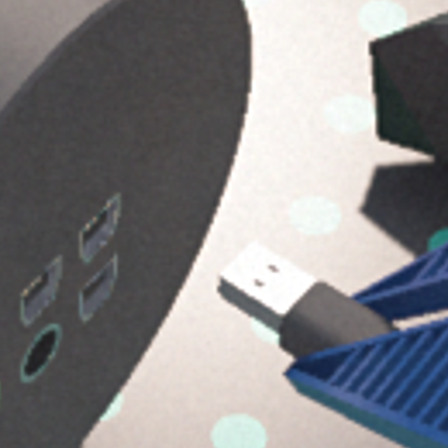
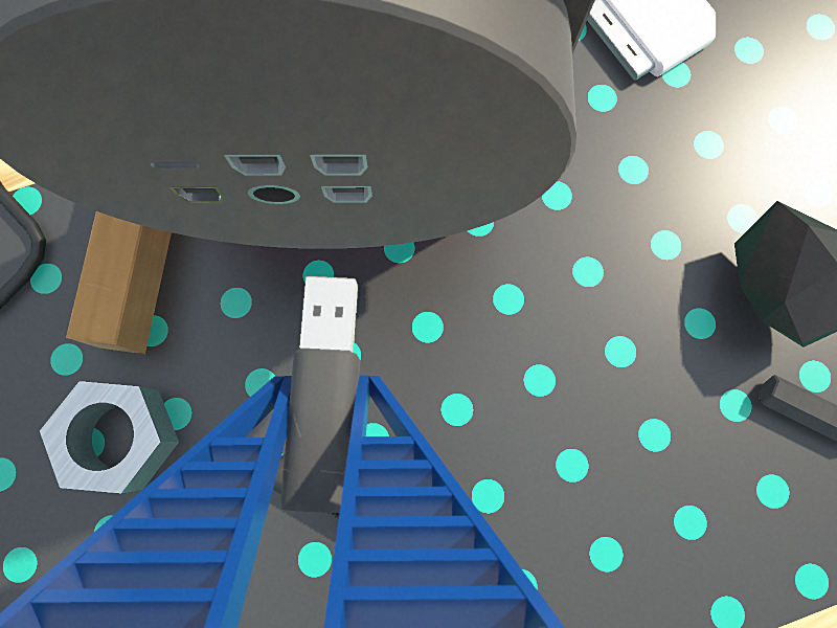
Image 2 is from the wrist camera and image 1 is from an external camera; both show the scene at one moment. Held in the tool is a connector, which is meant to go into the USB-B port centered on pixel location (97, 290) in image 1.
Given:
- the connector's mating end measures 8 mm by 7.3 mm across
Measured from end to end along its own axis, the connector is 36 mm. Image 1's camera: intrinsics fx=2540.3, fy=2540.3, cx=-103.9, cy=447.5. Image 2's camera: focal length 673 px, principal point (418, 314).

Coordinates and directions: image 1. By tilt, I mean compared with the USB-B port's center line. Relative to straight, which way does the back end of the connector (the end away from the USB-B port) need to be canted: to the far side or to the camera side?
Far side
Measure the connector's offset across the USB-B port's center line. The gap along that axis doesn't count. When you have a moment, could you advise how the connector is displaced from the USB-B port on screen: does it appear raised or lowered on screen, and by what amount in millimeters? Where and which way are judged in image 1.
Raised, 12.9 mm
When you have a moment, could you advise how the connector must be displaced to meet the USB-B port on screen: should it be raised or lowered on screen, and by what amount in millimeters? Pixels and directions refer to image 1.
Lowered, 12.9 mm
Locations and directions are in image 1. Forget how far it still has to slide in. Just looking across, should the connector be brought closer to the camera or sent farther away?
farther away
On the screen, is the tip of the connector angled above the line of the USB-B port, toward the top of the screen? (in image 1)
Yes
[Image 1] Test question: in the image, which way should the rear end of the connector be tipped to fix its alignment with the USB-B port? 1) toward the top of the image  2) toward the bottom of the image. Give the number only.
1
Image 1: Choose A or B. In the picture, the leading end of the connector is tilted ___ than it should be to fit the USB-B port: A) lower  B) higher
B
